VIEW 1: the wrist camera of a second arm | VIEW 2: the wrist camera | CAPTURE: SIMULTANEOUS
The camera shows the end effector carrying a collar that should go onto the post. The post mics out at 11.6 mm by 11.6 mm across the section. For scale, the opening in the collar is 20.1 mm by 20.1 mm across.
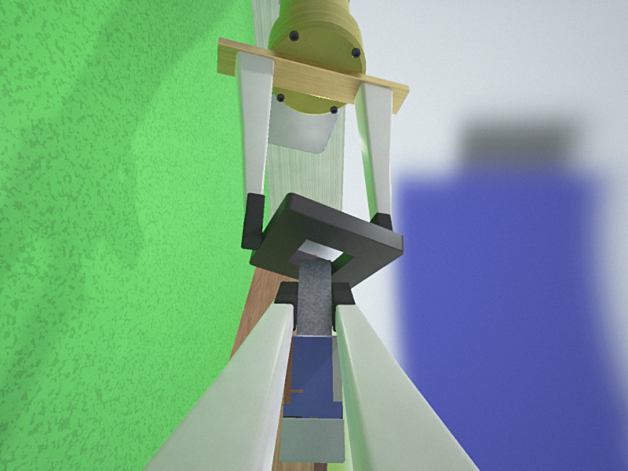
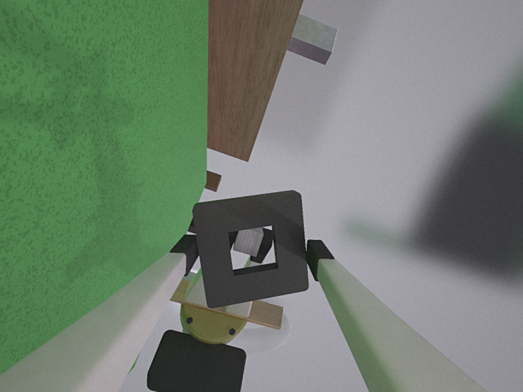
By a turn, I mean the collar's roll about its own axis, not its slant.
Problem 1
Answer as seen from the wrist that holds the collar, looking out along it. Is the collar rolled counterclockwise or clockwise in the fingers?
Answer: counterclockwise
